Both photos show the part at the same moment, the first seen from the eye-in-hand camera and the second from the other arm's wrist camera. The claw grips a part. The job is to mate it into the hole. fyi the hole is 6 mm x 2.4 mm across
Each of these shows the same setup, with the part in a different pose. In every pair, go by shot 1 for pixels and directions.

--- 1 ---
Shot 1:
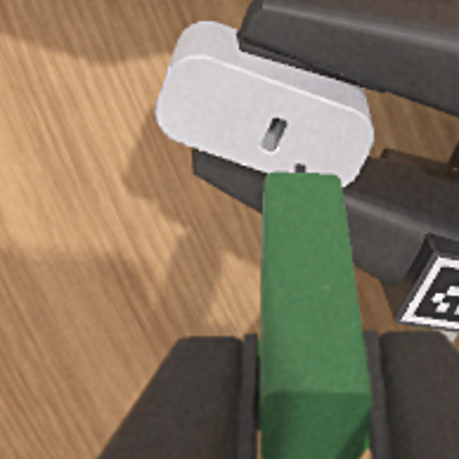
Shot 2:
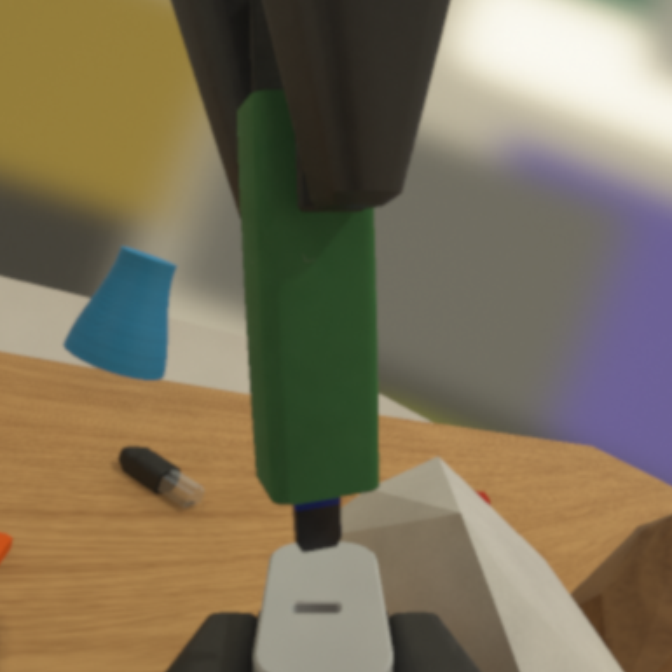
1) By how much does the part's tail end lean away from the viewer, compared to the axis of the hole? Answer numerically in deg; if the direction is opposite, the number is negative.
2
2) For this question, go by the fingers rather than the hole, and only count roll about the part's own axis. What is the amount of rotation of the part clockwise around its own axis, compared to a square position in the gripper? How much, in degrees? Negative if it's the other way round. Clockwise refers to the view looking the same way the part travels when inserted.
5
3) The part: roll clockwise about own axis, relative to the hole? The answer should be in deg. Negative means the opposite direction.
-18
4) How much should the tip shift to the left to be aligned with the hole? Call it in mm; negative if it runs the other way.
4
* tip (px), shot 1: [299, 175]
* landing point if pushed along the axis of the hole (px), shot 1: [297, 141]

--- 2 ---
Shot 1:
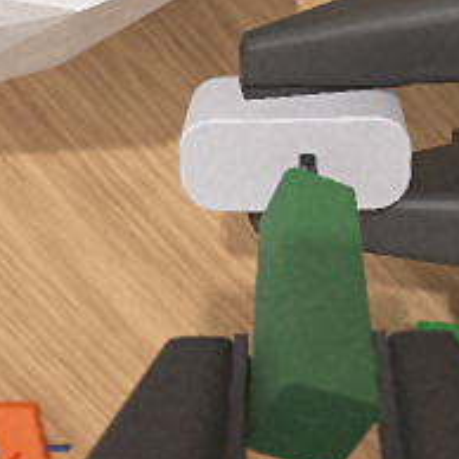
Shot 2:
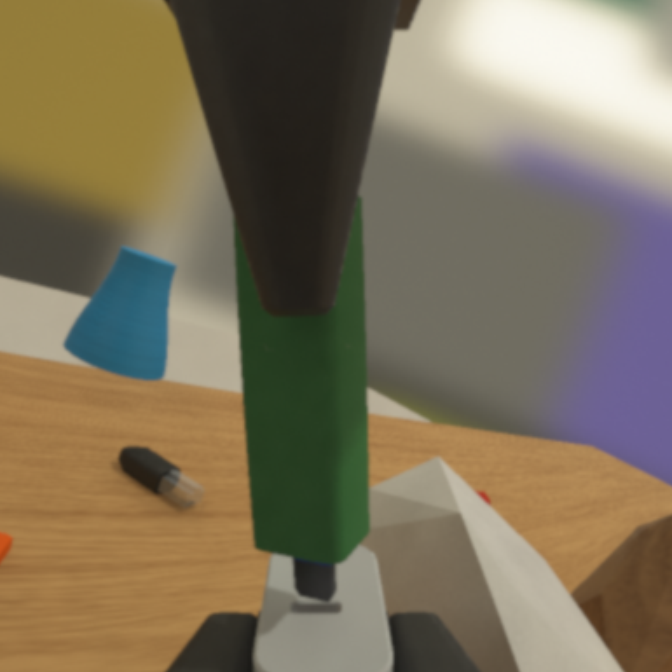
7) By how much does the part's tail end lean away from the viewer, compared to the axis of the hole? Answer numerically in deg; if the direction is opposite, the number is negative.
2
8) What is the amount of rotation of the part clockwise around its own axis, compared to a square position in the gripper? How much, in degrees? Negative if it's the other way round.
25
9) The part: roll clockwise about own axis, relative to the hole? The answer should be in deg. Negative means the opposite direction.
25
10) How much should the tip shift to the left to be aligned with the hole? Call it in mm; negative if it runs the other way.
0
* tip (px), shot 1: [306, 177]
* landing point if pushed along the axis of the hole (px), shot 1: [306, 172]

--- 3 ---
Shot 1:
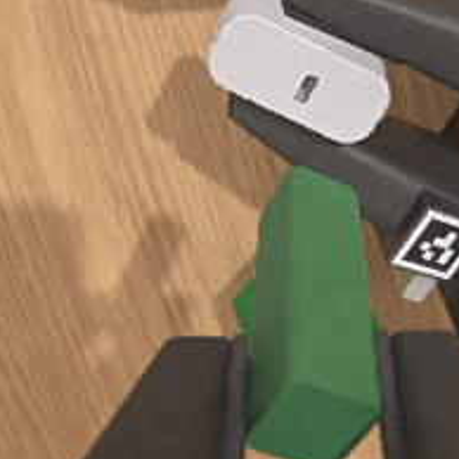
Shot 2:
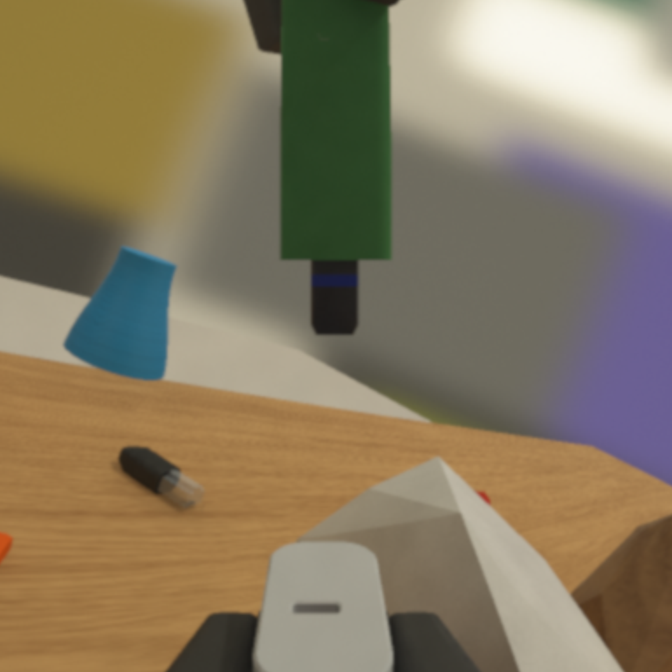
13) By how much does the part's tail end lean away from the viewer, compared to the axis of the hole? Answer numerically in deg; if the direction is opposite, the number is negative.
0
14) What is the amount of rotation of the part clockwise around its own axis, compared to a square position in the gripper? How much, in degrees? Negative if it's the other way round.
29
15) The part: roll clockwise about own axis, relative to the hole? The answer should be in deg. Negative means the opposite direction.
-1
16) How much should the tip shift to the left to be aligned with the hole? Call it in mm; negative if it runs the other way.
0
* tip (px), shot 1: [306, 177]
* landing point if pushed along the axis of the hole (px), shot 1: [304, 77]
